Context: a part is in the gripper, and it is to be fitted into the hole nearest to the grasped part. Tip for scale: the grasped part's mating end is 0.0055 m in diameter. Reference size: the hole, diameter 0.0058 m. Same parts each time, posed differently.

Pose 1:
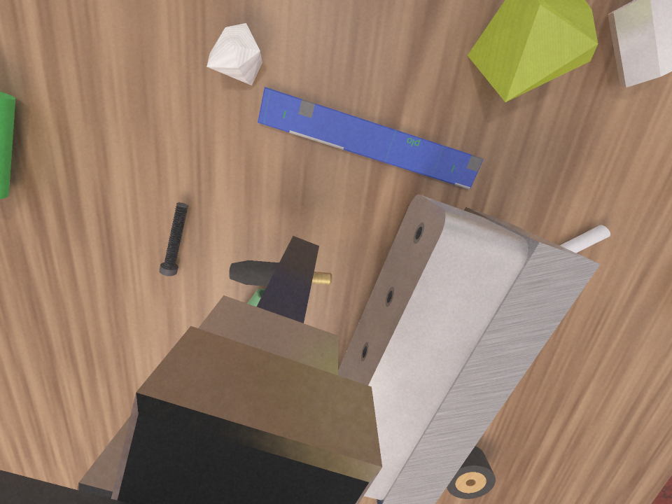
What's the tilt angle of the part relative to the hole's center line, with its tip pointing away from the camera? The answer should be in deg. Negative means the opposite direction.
-3
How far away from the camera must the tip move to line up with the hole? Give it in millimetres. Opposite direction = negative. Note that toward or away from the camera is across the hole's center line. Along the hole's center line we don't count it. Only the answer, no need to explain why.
-4

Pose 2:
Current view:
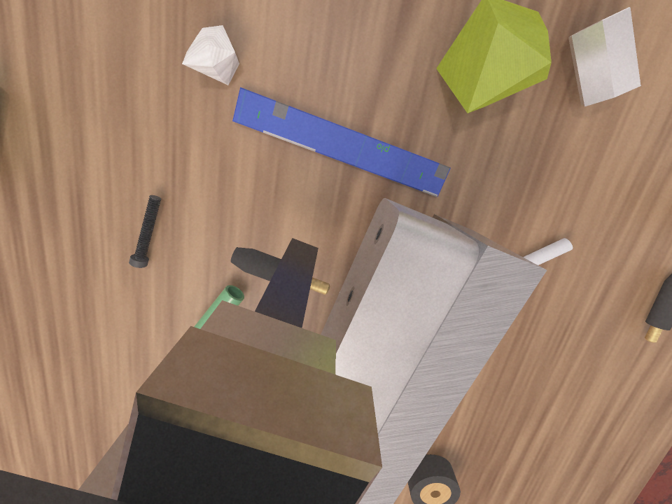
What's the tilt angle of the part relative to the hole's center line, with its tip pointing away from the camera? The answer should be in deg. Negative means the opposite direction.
1
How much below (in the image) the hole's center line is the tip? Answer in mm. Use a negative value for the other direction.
1
